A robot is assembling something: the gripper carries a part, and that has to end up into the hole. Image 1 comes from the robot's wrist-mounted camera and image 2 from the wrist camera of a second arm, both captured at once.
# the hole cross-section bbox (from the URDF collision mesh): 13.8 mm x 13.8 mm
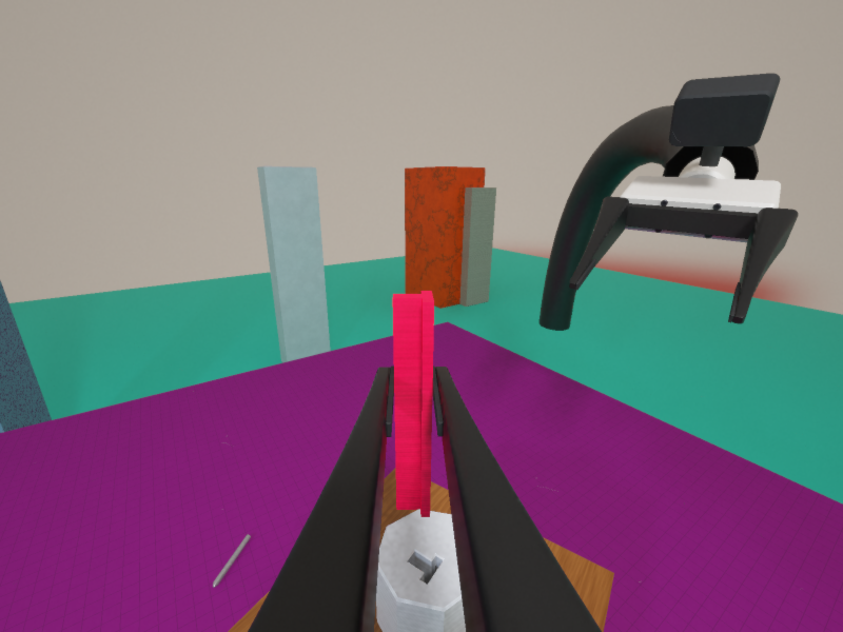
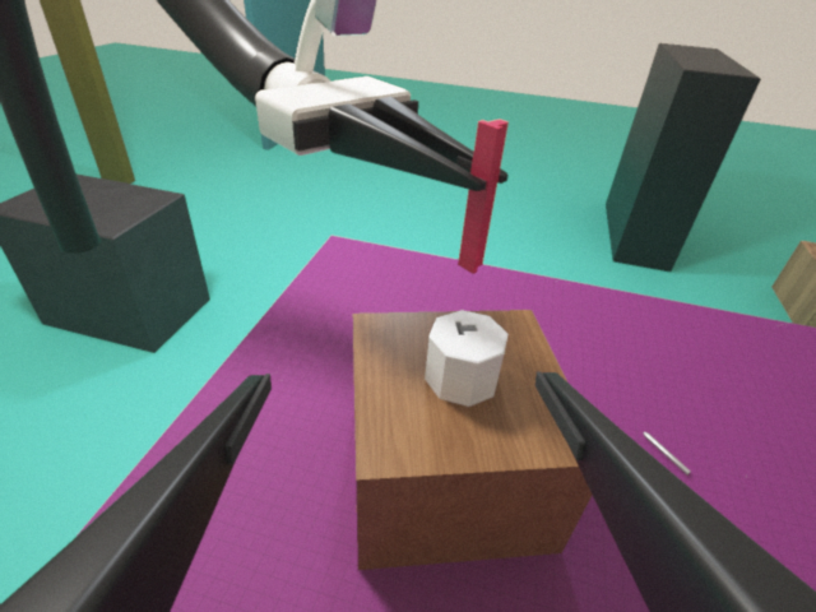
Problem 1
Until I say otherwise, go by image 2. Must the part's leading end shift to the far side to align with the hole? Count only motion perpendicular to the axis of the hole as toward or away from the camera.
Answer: No
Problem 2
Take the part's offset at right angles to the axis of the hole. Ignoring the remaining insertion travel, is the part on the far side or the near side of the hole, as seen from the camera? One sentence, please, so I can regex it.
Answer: It is on the far side.
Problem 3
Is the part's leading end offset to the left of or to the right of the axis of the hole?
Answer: Left
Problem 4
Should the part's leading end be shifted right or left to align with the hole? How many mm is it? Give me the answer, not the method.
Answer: Right, 3.1 mm
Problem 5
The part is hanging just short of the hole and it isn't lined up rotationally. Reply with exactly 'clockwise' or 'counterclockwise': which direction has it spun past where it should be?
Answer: counterclockwise
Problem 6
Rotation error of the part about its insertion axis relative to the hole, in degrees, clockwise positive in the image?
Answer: -36
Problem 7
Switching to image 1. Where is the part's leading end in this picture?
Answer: (412, 503)
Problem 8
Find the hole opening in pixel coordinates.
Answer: (423, 562)
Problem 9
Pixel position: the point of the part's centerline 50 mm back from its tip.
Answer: (412, 398)
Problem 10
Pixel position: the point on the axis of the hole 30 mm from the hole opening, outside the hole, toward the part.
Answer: (423, 514)
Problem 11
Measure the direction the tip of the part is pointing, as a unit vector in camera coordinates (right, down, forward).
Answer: [0.00, 0.94, 0.33]
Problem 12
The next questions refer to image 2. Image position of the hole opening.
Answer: (466, 327)
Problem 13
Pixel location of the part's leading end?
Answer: (472, 266)
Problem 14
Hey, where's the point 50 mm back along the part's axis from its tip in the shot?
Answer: (484, 193)
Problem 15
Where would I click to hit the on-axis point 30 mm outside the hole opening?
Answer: (472, 292)
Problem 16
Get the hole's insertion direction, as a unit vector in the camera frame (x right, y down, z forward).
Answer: [-0.06, 0.79, 0.61]
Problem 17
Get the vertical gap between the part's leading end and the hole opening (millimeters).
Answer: 43.9 mm
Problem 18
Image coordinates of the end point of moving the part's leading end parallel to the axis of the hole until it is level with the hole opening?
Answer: (463, 319)
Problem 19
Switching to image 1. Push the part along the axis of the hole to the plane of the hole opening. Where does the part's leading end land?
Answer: (412, 579)
